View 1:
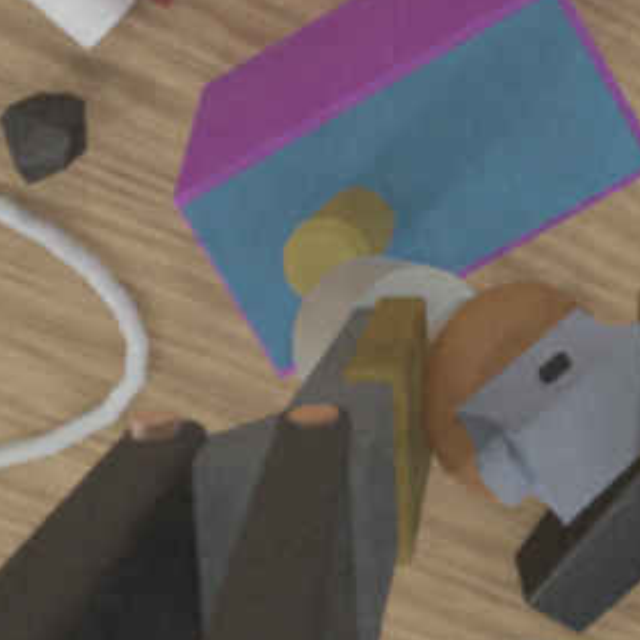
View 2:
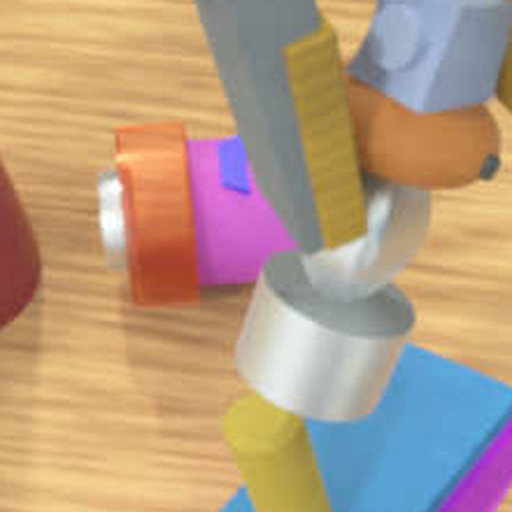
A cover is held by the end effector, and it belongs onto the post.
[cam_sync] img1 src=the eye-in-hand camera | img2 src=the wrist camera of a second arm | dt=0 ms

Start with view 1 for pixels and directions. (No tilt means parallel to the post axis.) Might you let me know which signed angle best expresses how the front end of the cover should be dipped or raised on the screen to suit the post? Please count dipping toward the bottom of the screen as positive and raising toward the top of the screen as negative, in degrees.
-4°
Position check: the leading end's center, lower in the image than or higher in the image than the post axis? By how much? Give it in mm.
9.0 mm lower
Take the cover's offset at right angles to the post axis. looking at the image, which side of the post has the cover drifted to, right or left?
right
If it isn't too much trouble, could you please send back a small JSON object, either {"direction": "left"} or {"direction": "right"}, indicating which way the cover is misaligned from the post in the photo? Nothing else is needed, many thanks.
{"direction": "right"}
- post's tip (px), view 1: (325, 264)
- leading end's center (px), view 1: (368, 336)
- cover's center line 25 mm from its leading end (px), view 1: (443, 363)
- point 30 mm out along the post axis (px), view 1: (292, 303)
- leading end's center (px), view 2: (307, 375)
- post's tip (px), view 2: (259, 413)
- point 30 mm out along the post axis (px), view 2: (219, 300)
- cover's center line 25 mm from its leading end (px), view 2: (358, 246)
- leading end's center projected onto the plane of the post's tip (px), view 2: (321, 426)
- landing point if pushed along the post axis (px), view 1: (378, 315)
